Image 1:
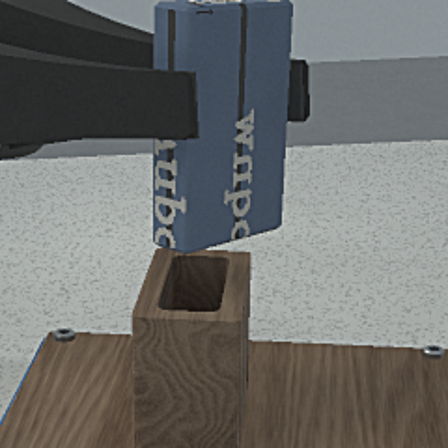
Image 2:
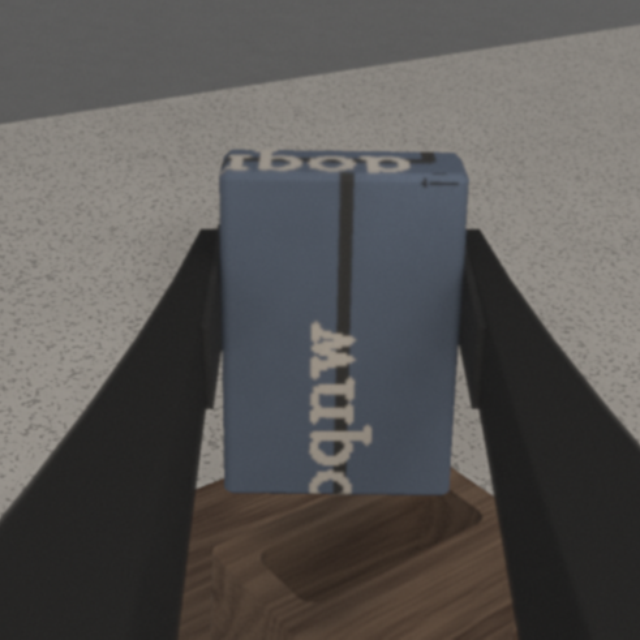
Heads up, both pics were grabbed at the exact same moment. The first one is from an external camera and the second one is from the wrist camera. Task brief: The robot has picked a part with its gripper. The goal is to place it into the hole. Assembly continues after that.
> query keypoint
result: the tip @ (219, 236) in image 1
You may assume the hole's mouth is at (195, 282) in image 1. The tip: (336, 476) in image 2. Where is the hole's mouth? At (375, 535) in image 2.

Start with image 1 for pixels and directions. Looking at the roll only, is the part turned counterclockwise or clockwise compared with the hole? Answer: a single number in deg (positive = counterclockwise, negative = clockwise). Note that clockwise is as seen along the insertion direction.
-38
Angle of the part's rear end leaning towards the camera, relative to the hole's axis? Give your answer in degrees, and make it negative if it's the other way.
-2
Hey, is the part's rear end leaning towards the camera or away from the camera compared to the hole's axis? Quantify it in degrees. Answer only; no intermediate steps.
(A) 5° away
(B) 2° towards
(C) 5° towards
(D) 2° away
D
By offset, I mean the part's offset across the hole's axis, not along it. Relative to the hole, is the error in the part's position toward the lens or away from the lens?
Away from the lens
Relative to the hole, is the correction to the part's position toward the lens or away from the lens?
Toward the lens
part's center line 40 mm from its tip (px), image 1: (224, 57)
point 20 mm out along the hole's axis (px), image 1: (195, 197)
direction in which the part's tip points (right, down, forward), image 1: [-0.06, 0.90, 0.44]
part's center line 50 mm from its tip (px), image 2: (343, 171)
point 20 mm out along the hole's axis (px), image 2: (384, 424)
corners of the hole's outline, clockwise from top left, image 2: (253, 554), (430, 475), (489, 518), (308, 608)
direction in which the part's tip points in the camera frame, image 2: [-0.02, 0.94, 0.34]
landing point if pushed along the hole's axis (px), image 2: (332, 528)
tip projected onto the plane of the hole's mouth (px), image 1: (218, 276)
